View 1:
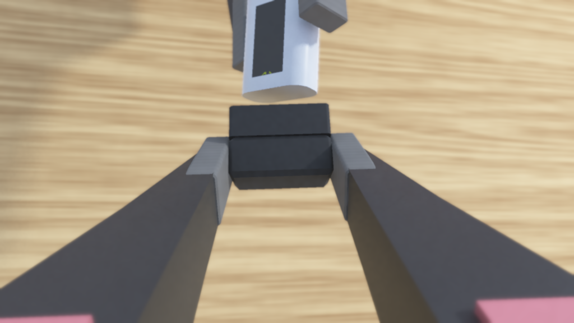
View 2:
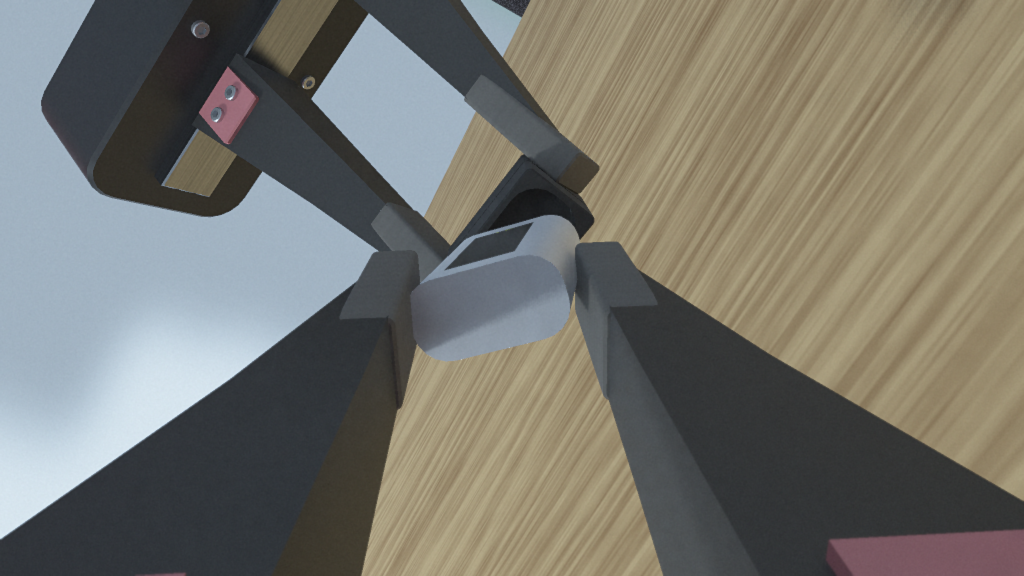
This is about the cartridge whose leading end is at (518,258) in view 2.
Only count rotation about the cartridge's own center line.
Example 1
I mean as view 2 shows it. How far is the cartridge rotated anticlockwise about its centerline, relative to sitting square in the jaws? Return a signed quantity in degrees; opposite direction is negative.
15
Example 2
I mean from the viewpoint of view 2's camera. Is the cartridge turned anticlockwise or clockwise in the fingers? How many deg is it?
15° anticlockwise
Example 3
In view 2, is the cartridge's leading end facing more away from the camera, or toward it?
Away
